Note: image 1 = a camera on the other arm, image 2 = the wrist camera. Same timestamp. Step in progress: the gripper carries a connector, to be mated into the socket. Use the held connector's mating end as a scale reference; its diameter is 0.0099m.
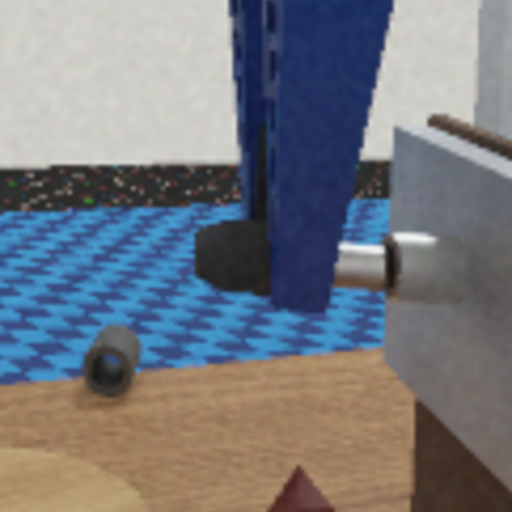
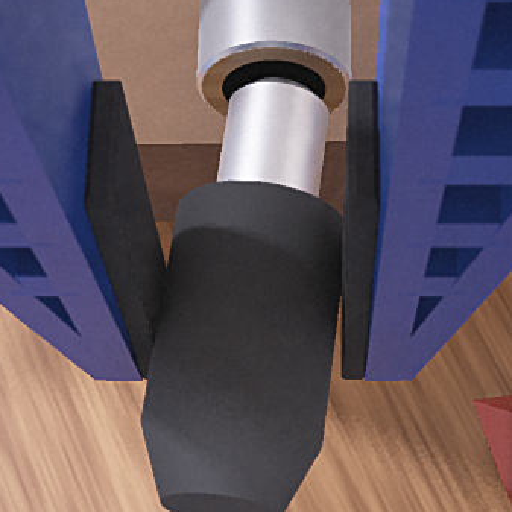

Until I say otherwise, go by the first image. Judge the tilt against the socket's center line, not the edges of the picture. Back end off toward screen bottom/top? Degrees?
Toward screen top, 2°

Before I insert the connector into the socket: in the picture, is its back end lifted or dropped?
Lifted

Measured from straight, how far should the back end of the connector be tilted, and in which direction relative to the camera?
6°, toward the camera

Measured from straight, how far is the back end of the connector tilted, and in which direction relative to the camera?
6°, away from the camera

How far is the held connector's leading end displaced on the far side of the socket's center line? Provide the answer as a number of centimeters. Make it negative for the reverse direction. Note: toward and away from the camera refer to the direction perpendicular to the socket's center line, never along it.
0.0

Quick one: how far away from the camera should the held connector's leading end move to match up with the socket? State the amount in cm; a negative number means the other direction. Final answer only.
0.0
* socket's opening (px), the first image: x=388, y=266
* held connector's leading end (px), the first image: x=386, y=269
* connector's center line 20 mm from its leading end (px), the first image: x=295, y=261
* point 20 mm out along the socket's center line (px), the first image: x=299, y=261
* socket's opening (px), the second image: x=274, y=89
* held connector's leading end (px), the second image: x=281, y=97
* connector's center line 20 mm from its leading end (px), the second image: x=254, y=280
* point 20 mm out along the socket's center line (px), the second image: x=271, y=273
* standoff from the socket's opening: 0.1 cm
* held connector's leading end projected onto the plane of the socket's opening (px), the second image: x=281, y=92
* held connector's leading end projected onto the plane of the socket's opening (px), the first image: x=389, y=269
